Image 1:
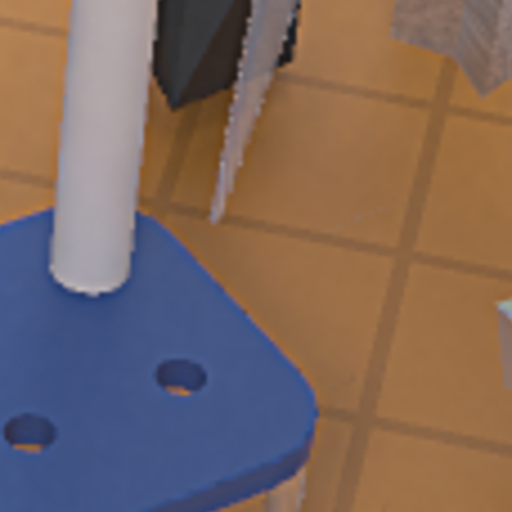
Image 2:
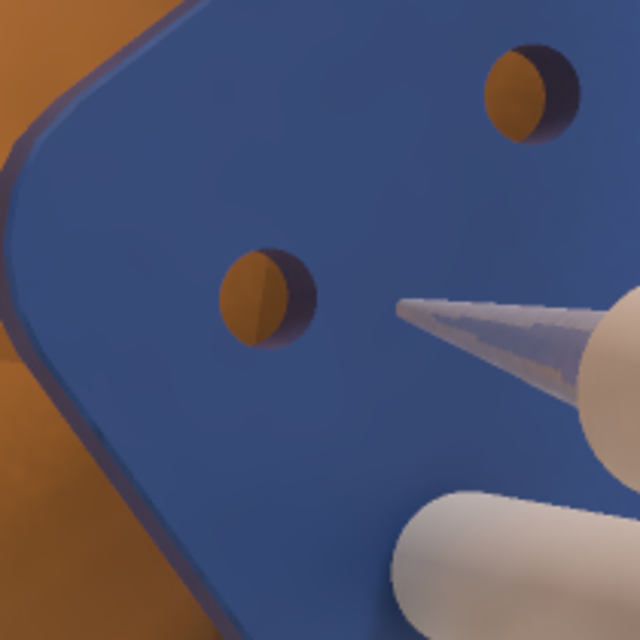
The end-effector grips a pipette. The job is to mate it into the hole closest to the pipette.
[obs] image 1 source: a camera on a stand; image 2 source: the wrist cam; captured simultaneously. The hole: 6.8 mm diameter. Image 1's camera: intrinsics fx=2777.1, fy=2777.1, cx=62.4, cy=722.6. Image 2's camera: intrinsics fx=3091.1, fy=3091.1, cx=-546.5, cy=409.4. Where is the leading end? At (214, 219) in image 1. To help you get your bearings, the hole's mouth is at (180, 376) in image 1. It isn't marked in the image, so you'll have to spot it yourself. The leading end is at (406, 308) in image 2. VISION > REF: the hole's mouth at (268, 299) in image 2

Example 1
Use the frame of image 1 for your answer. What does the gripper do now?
Tilt the pipette's rear end 6.5° left and 3.7° to the near side, pivoting on its leading end. Shift the pipette 2 mm left. Then guide it straight in.
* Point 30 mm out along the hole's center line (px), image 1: (204, 194)
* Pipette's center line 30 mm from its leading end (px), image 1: (272, 11)
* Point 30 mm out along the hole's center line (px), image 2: (461, 307)
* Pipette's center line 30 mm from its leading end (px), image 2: (589, 358)
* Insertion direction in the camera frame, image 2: [-0.11, -0.05, 0.99]
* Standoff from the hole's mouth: 26 mm
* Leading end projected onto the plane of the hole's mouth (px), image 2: (244, 301)
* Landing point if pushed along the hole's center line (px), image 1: (193, 377)
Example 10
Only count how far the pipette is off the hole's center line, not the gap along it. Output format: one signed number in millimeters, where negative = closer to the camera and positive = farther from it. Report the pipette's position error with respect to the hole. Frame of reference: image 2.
-2
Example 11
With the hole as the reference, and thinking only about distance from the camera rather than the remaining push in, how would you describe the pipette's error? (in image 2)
Closer to the camera than the target
